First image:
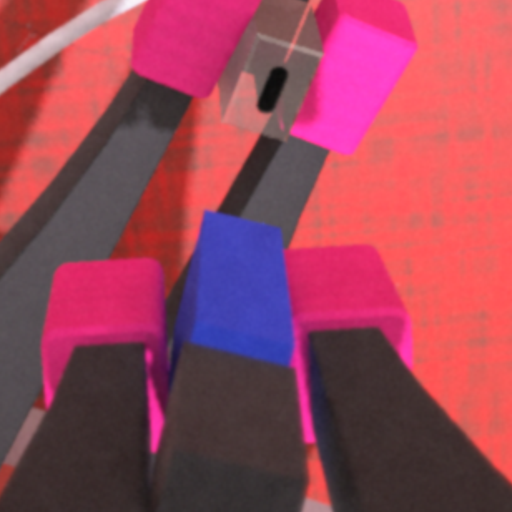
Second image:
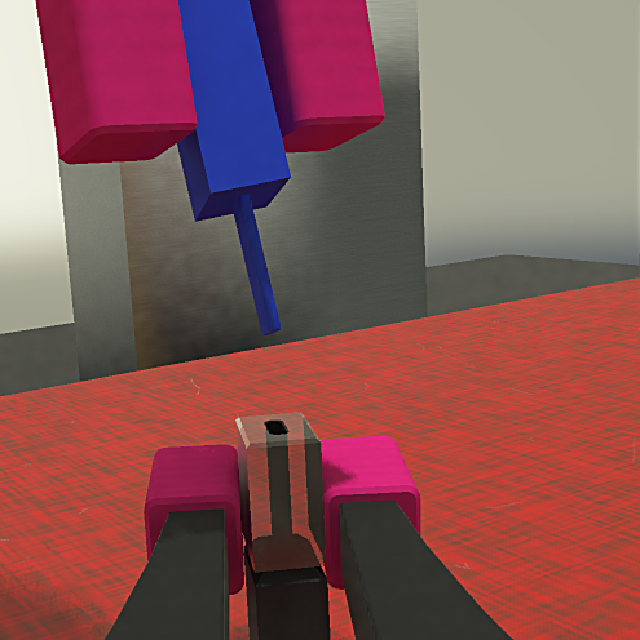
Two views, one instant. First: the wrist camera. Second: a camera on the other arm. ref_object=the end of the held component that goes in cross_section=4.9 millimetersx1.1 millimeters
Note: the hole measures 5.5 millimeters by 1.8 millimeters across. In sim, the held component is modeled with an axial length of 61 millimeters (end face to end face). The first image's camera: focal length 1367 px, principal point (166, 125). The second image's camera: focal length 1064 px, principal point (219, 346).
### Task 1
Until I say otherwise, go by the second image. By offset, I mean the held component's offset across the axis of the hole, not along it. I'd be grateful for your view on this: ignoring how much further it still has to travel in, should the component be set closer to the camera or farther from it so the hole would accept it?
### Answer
farther
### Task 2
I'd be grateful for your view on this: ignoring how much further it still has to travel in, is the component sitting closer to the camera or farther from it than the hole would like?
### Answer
closer
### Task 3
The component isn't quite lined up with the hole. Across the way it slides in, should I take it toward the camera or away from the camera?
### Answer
away
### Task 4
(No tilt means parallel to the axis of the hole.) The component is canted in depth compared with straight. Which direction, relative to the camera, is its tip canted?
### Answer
Toward the camera
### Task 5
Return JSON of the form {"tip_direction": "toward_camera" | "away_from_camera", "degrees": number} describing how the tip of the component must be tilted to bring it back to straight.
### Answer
{"tip_direction": "away_from_camera", "degrees": 14}
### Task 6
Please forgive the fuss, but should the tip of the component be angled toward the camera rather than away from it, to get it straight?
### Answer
No
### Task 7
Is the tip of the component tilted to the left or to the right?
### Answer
The tip is tilted to the right.
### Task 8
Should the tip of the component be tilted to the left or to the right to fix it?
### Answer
The tip should be tilted to the left.
